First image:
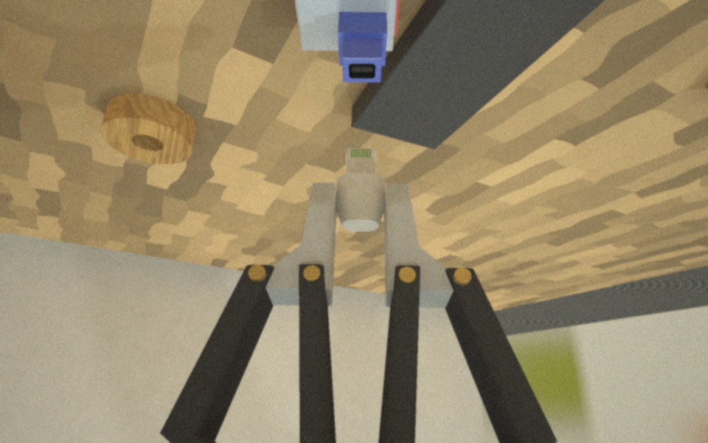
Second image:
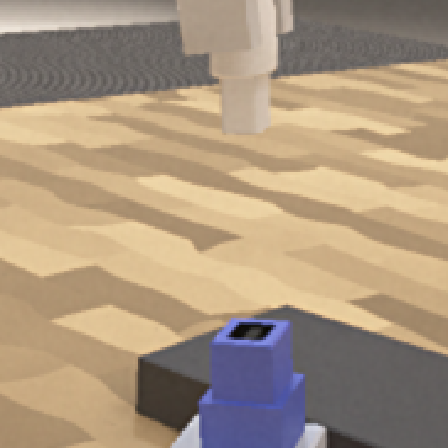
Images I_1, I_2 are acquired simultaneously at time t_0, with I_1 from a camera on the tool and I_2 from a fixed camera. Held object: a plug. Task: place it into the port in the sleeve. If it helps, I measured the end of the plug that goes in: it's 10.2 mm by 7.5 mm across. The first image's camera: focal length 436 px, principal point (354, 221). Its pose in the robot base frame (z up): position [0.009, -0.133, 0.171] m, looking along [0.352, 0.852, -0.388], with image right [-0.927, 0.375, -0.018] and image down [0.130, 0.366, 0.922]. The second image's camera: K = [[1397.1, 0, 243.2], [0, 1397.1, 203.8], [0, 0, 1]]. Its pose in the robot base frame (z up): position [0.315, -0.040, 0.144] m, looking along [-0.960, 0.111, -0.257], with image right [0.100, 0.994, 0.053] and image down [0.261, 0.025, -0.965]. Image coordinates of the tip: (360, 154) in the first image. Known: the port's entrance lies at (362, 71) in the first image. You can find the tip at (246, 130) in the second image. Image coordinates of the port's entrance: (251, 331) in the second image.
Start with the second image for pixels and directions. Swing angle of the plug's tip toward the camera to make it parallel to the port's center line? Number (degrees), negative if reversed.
-0.2
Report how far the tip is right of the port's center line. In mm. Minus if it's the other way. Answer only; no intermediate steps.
+0.1
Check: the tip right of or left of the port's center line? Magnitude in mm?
0.1 mm right
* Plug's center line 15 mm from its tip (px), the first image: (360, 191)
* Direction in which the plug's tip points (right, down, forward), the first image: [0.02, -0.88, 0.47]
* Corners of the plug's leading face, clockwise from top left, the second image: (219, 134), (234, 124), (272, 125), (258, 135)
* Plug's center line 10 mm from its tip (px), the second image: (244, 77)
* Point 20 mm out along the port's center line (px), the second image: (248, 232)
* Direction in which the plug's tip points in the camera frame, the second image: [0.03, 0.97, 0.23]
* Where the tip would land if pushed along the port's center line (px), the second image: (251, 331)
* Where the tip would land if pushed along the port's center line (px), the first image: (362, 71)
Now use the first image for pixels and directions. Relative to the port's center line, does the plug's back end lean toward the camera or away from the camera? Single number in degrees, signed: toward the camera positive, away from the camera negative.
+0.4
